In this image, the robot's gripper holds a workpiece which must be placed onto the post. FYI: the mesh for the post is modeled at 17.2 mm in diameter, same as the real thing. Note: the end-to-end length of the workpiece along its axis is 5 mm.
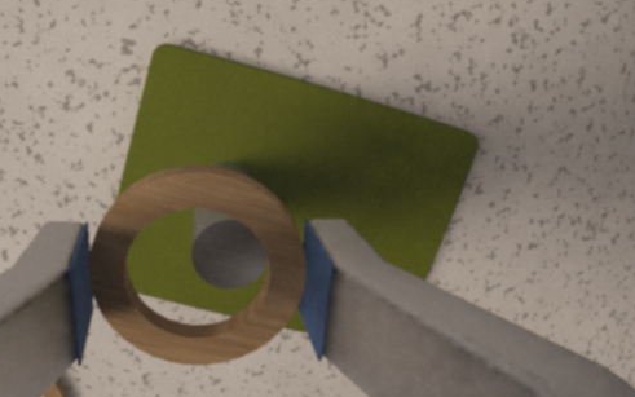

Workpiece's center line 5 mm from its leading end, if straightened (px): (196, 276)
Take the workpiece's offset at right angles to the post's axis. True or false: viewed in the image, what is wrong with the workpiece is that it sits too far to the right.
False
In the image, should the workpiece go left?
No
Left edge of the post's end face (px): (191, 255)
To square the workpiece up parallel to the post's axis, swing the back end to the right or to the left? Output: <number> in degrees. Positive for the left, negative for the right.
0.1
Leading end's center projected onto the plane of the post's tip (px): (198, 242)
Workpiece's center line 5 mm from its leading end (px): (196, 276)
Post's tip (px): (230, 255)
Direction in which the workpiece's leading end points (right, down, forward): [0.06, -0.27, 0.96]
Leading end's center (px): (197, 265)
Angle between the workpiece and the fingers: 3.8°
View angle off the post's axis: 25.7°
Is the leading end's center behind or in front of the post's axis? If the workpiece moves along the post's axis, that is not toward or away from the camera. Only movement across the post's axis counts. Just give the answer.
In front
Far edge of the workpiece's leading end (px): (199, 351)
